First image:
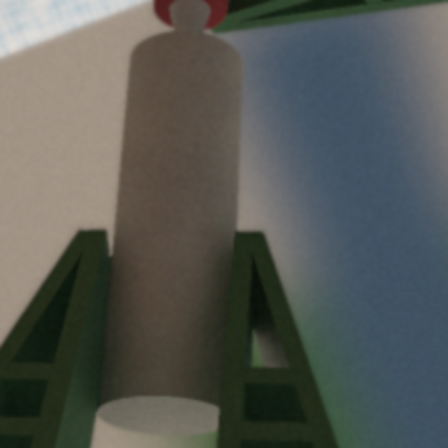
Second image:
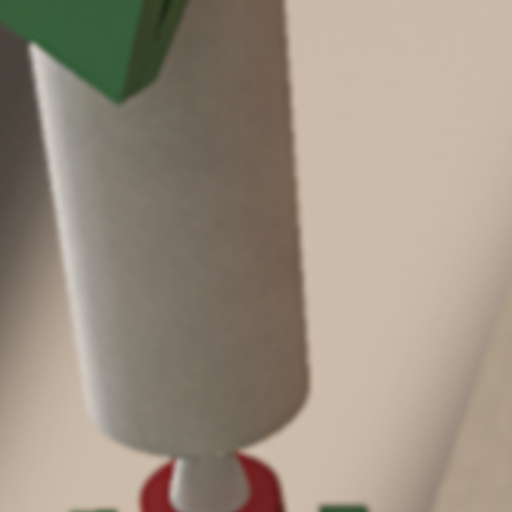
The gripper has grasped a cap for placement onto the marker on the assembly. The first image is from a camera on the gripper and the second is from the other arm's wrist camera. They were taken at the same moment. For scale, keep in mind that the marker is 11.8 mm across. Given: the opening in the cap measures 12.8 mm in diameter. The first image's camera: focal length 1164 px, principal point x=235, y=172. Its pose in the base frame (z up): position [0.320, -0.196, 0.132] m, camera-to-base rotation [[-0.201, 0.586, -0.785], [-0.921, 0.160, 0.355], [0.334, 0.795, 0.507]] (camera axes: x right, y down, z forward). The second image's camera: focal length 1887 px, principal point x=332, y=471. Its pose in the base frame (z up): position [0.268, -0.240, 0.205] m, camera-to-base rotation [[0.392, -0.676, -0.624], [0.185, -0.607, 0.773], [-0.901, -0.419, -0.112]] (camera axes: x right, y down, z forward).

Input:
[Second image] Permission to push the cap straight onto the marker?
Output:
Yes. It's lined up and straight, so slide it straight on.
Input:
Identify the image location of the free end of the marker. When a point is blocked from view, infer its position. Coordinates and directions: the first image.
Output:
x=188, y=38
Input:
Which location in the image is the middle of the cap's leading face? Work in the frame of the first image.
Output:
x=186, y=62
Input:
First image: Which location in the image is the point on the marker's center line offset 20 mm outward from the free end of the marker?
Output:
x=180, y=160
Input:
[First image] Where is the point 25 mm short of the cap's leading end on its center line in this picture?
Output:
x=176, y=221
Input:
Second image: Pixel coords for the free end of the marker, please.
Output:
x=204, y=439
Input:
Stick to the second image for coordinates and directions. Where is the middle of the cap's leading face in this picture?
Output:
x=199, y=393
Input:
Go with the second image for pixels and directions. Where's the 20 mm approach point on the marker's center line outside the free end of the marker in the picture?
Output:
x=177, y=196
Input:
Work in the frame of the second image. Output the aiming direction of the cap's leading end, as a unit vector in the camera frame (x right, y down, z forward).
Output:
[0.05, 0.79, 0.61]
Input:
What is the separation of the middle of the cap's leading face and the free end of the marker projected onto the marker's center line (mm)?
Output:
4.1
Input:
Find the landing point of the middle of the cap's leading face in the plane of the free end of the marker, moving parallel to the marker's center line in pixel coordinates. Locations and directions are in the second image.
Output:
x=204, y=439
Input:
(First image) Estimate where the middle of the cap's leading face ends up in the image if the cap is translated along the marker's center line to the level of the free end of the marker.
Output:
x=188, y=38
